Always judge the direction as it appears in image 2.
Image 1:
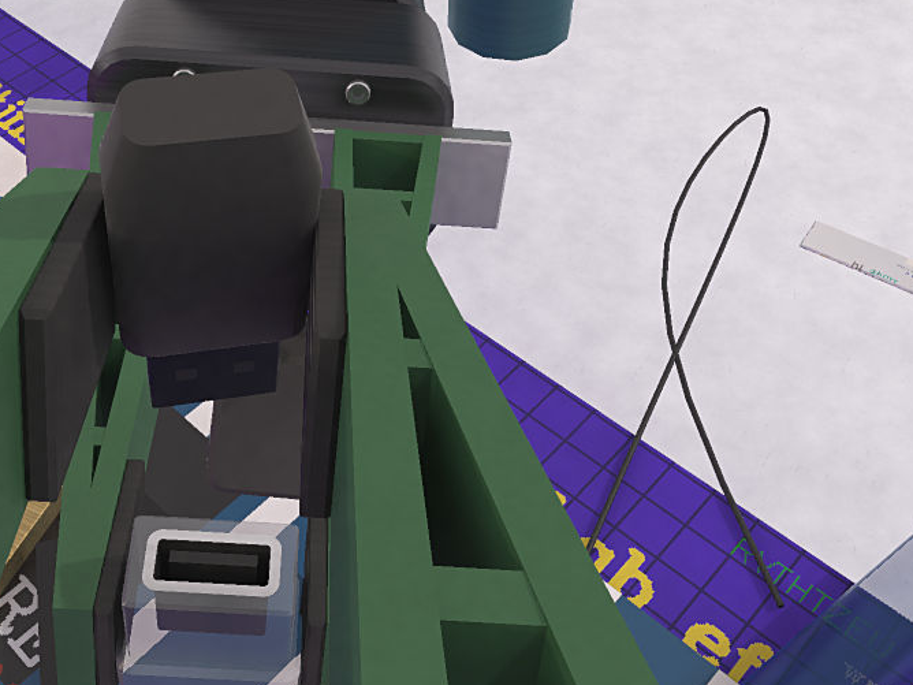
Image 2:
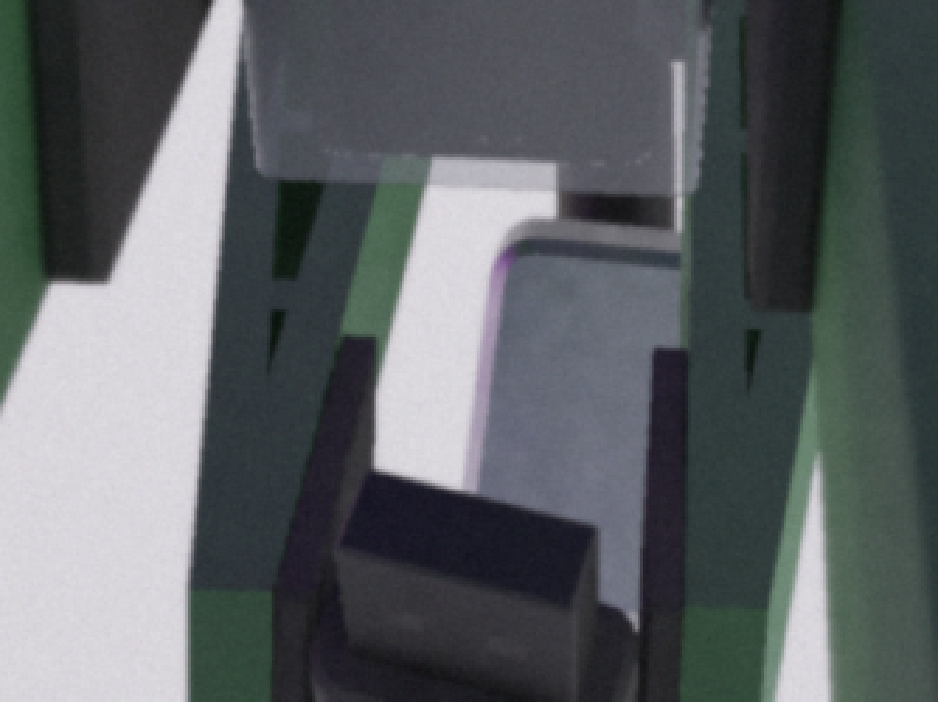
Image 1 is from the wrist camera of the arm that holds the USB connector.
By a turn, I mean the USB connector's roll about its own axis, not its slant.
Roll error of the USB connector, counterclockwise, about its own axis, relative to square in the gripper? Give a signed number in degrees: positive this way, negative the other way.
-13
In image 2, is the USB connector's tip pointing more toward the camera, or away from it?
Toward
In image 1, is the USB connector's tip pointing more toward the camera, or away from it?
Away
